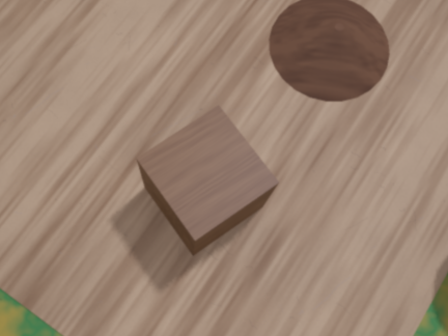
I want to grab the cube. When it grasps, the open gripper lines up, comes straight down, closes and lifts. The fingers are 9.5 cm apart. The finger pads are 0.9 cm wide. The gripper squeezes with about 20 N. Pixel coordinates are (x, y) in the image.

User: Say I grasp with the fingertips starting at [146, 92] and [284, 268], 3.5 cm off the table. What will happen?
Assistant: It's held firmly, and lifts cleanly.
